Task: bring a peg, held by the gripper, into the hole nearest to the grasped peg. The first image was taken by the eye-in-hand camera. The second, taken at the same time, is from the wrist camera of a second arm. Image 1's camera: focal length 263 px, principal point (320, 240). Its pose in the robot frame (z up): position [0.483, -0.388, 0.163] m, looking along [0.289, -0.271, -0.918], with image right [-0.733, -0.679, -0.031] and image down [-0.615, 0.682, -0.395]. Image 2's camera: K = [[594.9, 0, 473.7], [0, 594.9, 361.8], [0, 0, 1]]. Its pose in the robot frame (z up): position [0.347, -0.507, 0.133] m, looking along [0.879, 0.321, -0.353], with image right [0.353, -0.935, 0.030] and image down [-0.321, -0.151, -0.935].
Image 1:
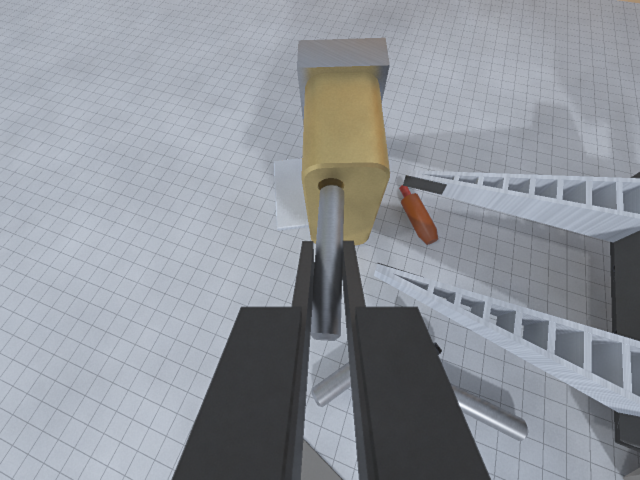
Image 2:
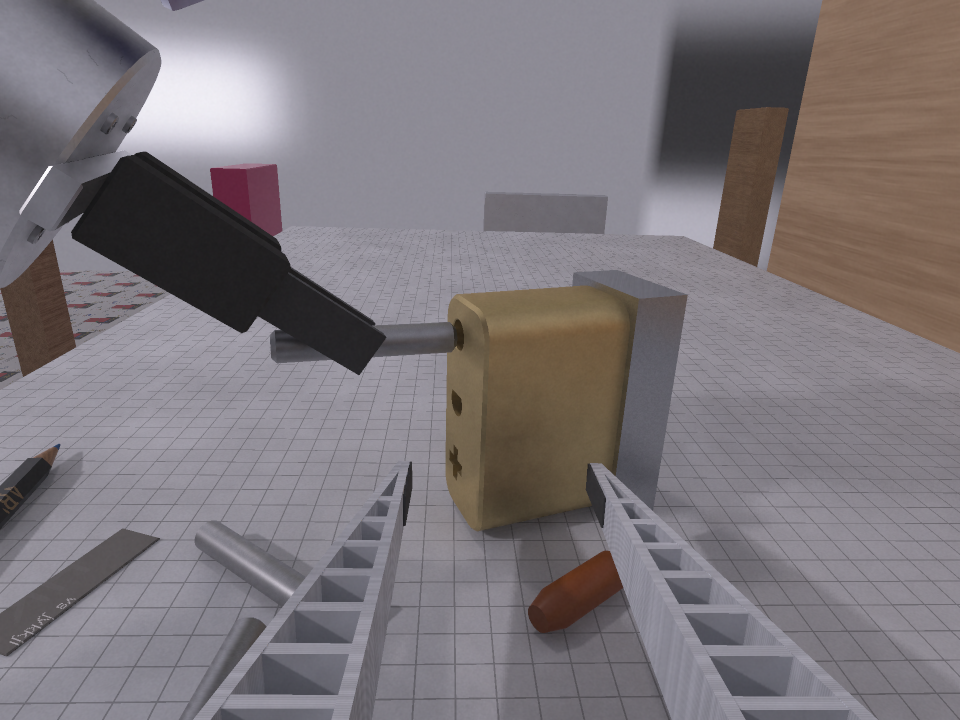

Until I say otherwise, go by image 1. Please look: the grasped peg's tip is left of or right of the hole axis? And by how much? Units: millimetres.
Right, 1 mm

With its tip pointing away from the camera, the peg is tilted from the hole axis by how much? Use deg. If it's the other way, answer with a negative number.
+1

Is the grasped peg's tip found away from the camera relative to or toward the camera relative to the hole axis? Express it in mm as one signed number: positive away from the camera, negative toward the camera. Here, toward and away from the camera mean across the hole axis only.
0

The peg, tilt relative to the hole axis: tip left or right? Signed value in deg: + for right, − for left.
+3

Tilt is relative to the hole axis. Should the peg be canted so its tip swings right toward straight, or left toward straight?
Left
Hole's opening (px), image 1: (330, 186)
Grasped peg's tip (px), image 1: (332, 190)
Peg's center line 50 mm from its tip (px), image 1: (326, 312)
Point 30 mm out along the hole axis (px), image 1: (331, 253)
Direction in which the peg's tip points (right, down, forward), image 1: [0.06, -0.91, 0.41]
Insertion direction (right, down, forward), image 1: [0.00, -0.92, 0.39]
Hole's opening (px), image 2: (458, 335)
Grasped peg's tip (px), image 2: (454, 336)
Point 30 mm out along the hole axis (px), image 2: (370, 343)
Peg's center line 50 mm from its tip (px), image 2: (299, 345)
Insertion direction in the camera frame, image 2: [0.93, -0.11, 0.36]
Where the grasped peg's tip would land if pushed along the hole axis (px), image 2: (458, 336)
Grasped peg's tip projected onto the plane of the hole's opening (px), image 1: (332, 186)

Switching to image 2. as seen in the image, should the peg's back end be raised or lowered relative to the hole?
it should be lowered.

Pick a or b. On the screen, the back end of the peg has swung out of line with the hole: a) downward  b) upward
b

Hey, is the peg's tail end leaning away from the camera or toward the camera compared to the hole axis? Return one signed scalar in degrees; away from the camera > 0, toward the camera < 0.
+3
